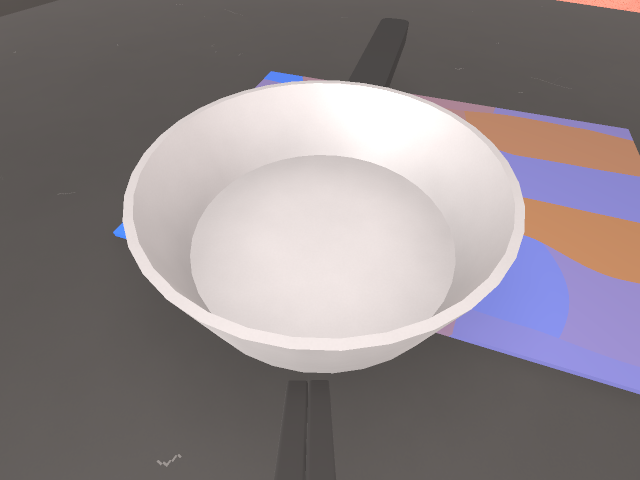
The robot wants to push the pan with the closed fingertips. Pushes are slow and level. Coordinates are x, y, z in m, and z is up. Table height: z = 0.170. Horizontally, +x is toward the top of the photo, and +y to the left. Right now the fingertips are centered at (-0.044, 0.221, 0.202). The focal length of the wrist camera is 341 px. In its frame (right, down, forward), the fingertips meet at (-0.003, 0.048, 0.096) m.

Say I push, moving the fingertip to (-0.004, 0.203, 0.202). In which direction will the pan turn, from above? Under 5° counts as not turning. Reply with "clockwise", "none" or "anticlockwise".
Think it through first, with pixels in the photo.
The push goes from (308, 408) to (362, 287).
In the photo, it goes mostly up.
The center of mass is at (327, 205). Projected to the push's height, it's at (328, 181).
The push's line passes right of the center of mass.
Pushing up, right of the center of mass, turns it counterclockwise.
Answer: anticlockwise
